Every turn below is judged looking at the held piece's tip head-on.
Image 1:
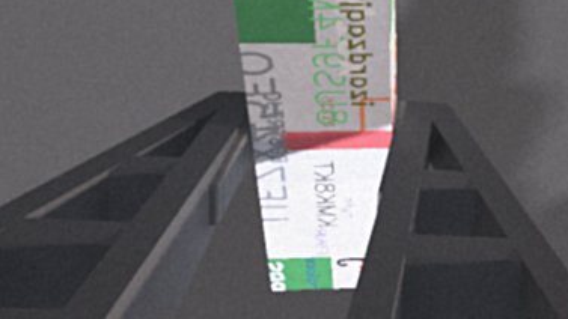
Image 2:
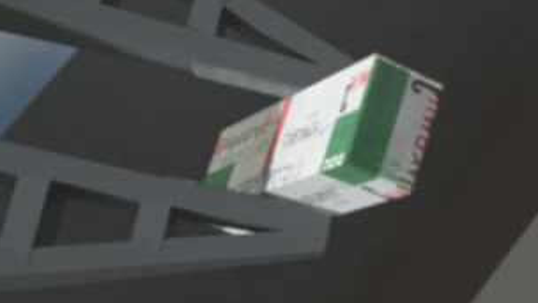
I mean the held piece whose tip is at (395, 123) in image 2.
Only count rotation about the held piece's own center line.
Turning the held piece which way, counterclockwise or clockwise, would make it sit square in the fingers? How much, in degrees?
5 degrees counterclockwise
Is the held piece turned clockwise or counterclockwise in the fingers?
Clockwise
